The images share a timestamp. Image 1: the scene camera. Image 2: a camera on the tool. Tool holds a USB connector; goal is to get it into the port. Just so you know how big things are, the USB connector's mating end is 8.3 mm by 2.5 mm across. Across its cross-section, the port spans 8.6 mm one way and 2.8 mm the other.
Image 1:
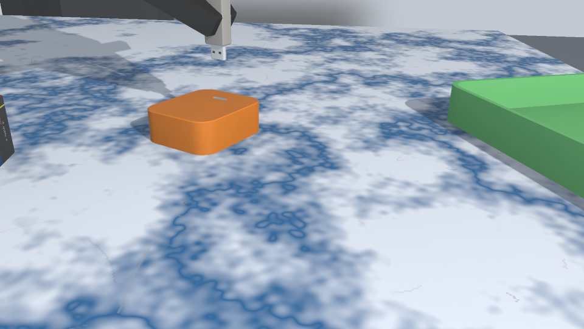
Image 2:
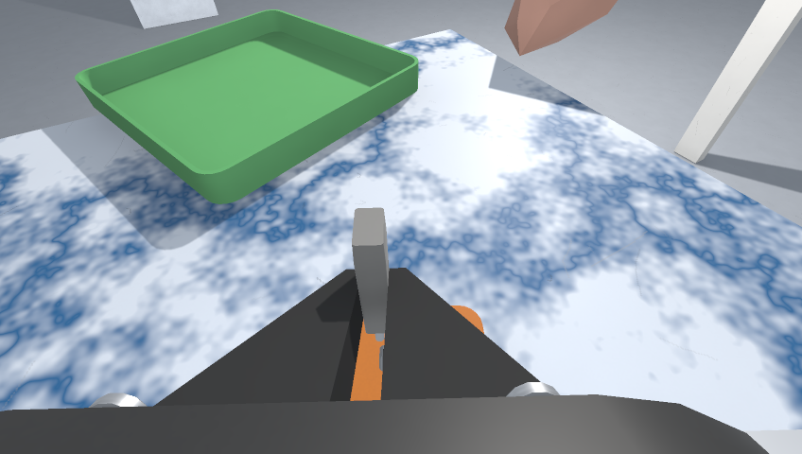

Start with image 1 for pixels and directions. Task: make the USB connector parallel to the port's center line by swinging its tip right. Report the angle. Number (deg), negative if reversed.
0.0
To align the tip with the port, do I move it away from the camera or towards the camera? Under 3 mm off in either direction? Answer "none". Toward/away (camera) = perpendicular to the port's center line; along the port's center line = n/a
none
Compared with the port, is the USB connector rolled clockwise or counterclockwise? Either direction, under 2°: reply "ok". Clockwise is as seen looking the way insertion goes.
ok
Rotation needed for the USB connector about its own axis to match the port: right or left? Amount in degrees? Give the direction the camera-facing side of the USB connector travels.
0.0°
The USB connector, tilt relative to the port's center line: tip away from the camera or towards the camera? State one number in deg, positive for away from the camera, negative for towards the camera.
0.0
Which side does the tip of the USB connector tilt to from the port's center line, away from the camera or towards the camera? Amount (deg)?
0.0°
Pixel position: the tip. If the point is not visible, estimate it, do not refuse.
(218, 59)
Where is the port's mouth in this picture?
(220, 98)
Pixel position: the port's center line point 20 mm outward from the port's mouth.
(218, 57)
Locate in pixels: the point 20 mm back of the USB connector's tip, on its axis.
(217, 15)
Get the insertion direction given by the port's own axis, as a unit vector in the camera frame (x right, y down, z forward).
[-0.02, 0.91, 0.40]
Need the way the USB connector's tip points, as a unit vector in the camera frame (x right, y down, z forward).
[-0.02, 0.91, 0.40]
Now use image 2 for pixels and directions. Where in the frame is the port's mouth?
(383, 357)
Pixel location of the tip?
(380, 328)
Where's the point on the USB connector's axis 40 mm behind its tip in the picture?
(369, 233)
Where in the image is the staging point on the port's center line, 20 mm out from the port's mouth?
(380, 327)
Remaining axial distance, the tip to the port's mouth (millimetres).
19 mm
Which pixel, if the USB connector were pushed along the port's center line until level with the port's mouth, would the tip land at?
(383, 357)
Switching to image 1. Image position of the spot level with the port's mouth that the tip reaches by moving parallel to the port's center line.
(220, 98)
